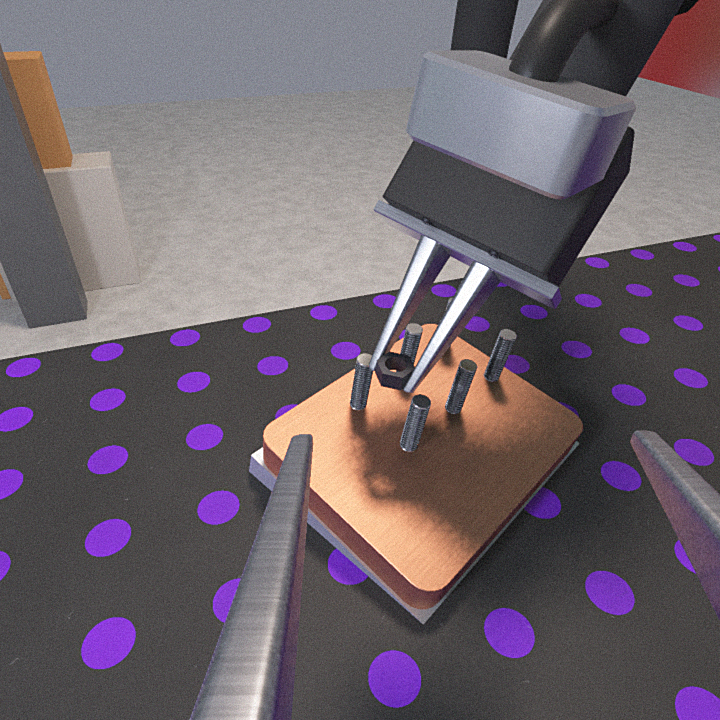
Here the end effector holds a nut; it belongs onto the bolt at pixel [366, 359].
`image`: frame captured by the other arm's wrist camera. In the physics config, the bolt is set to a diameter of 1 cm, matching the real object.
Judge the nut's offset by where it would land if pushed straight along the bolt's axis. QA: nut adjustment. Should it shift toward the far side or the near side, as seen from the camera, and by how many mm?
Far side, 22.5 mm
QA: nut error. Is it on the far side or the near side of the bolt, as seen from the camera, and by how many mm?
Near side, 22.5 mm
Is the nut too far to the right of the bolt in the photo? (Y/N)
Y
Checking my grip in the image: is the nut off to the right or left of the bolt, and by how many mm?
Right, 15.3 mm
